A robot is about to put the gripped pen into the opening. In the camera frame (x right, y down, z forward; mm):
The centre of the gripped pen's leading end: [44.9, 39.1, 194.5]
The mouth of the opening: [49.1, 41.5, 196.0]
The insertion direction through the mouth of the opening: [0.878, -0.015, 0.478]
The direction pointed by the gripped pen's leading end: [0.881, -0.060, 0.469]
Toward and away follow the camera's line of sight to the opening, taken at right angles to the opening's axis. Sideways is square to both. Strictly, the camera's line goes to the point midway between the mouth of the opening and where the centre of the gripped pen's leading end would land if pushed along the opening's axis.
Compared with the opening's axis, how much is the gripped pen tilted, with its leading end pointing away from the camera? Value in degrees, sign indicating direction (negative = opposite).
-1

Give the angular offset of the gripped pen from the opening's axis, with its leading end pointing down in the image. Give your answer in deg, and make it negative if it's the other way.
-2

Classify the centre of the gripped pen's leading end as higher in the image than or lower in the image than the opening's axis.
higher
